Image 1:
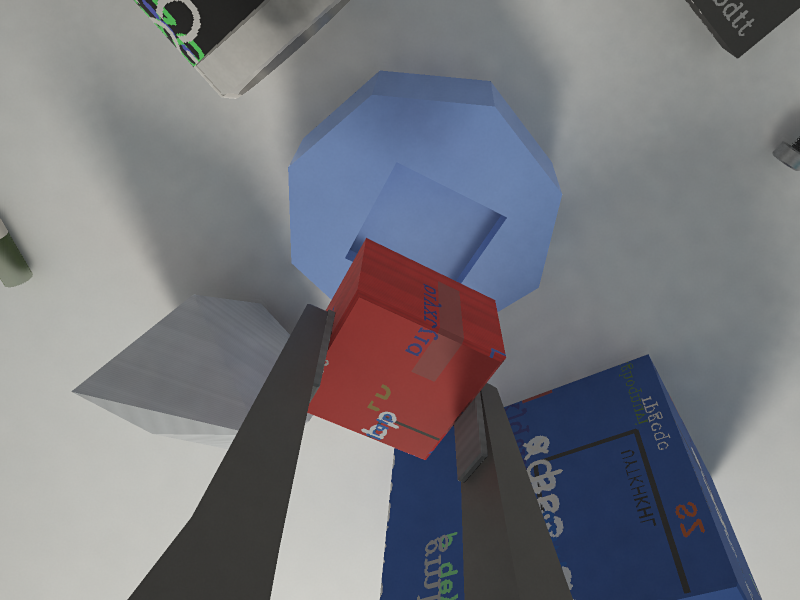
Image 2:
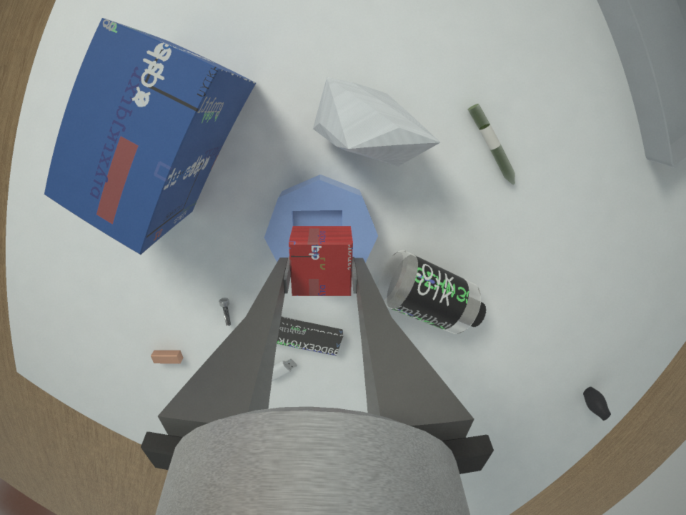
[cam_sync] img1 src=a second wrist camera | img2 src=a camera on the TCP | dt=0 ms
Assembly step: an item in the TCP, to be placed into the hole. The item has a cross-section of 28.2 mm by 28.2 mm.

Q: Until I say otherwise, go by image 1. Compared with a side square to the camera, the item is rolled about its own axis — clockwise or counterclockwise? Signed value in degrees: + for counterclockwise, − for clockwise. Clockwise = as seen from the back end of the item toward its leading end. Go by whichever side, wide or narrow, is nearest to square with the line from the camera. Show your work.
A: Across its leading end, its midline runs from (338, 294) to (454, 347)
Square to the camera, that would run from (332, 317) to (463, 324)
So it's rolled about 25° clockwise
=> -25

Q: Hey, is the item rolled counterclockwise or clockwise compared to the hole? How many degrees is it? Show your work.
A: Across its leading end, its midline runs from (338, 294) to (454, 347)
Matched to the hole, that would run from (337, 294) to (455, 346)
So it's rolled about 1° clockwise
=> 1 deg clockwise

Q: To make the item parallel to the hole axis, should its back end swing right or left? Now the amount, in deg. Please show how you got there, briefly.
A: Leading end at (398, 321)
20 mm back along its center line: (394, 384)
If it were straight, that would be at (390, 390)
The difference has a component of 3.9 px right
At about 5.68 px/mm, that's 3.9 / 5.68 = 0.7 mm
Its back end leans asin(0.7 / 20) = 2° that way, so its leading end points left
=> 2 deg left

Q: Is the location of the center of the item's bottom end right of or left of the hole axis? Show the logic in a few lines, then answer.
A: Leading end at (398, 321), hole at (423, 238)
Gap along the axis ≈ 32.3 mm
Pushed straight in, it lands at (407, 240)
Its miss has a component of 15.8 px left
Scale that way ≈ 4.09 px/mm
Offset = 15.8 / 4.09 = 3.9 mm
=> Left

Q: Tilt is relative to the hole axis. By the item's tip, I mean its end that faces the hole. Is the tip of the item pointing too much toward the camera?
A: No

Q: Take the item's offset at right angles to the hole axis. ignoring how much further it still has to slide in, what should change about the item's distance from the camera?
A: make it closer

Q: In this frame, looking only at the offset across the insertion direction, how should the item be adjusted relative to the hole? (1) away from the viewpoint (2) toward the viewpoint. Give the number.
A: 2
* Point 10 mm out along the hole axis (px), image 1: (421, 260)
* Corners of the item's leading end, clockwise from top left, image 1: (368, 240), (489, 299), (423, 390), (311, 341)
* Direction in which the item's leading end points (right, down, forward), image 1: [0.03, -0.53, 0.85]
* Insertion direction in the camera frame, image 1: [0.07, -0.58, 0.81]
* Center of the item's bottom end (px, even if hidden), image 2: (321, 251)
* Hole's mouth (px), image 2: (317, 234)
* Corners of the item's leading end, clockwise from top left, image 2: (294, 226), (349, 226), (347, 274), (296, 273)
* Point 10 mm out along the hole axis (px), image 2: (317, 240)
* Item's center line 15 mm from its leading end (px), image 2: (321, 265)
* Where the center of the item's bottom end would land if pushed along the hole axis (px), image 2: (322, 230)
